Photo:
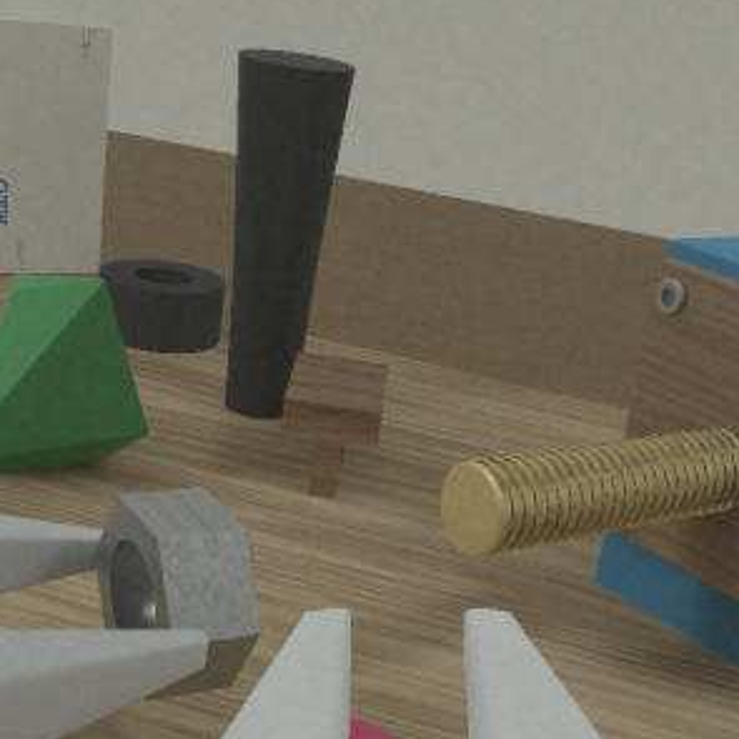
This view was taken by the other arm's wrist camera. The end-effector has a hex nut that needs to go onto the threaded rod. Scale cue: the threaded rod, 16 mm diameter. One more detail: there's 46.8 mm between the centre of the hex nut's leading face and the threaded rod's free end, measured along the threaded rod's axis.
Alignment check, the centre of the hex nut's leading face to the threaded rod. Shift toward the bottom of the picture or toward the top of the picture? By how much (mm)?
up, 5.2 mm
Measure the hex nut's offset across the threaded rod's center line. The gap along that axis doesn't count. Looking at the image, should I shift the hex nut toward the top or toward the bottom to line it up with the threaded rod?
Shift it toward the top of the image.
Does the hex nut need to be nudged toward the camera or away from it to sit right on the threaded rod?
Toward it
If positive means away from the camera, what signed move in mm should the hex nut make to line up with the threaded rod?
-3.4 mm
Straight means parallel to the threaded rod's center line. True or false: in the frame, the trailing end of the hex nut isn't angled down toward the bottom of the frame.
True
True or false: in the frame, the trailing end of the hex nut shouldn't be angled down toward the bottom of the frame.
False
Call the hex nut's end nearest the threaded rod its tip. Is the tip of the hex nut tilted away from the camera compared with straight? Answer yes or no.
no
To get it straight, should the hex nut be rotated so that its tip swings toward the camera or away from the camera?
Away from the camera
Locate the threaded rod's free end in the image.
(469, 509)
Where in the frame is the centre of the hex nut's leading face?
(218, 587)
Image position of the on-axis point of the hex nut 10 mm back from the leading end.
(155, 595)
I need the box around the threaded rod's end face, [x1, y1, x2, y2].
[440, 465, 498, 554]
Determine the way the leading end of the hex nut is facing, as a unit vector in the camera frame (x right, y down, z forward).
[0.86, -0.14, 0.49]
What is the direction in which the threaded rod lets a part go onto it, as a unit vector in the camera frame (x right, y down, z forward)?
[0.79, -0.18, 0.59]
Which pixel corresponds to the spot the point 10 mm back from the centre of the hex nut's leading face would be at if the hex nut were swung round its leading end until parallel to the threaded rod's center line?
(159, 597)
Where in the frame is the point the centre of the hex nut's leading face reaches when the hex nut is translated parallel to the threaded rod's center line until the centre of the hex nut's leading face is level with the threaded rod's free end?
(461, 543)
